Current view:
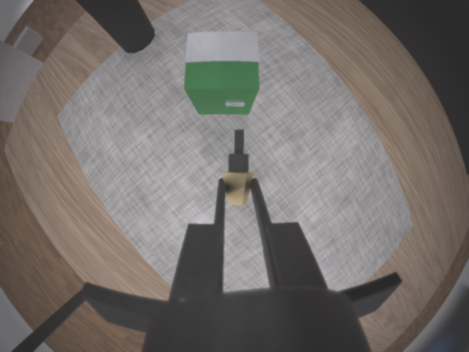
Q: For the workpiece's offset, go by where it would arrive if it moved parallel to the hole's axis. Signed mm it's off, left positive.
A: -3.1 mm
